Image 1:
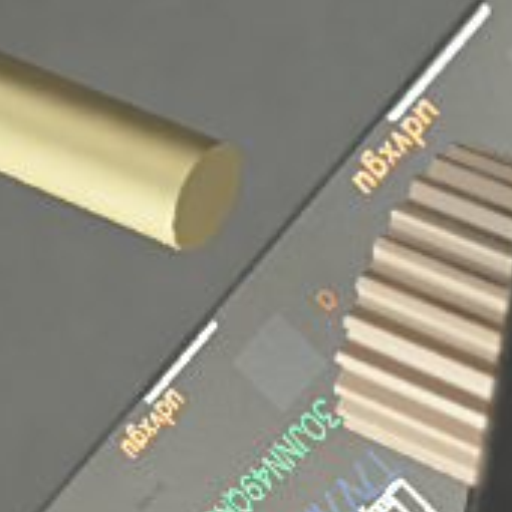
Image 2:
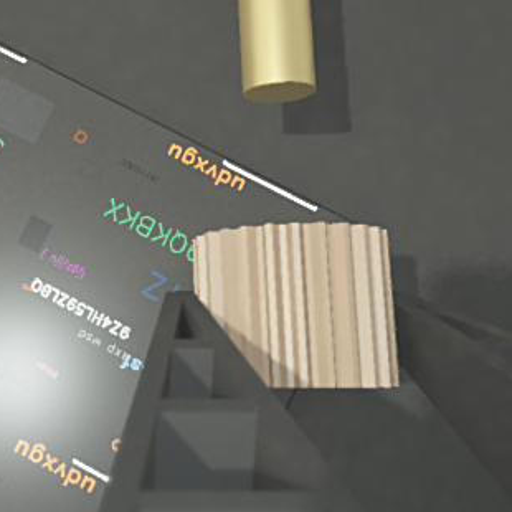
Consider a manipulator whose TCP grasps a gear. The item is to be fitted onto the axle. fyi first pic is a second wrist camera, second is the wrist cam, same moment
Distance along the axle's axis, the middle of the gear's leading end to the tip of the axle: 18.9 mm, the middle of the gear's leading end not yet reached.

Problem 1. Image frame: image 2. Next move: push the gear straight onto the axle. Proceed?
Yes. It's lined up and straight, so slide it straight on.
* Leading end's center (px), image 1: [415, 285]
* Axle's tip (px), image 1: [206, 197]
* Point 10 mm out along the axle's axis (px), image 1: [314, 242]
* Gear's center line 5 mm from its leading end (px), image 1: [474, 309]
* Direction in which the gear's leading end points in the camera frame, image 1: [-0.89, -0.33, 0.30]
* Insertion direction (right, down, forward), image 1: [-0.89, -0.33, 0.30]
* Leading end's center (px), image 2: [287, 237]
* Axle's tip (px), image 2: [279, 92]
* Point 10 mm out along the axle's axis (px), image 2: [283, 168]
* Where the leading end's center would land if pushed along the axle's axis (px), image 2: [279, 92]
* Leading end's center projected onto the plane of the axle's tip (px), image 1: [206, 197]

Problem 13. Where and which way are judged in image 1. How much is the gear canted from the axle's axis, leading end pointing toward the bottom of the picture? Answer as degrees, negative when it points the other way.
0
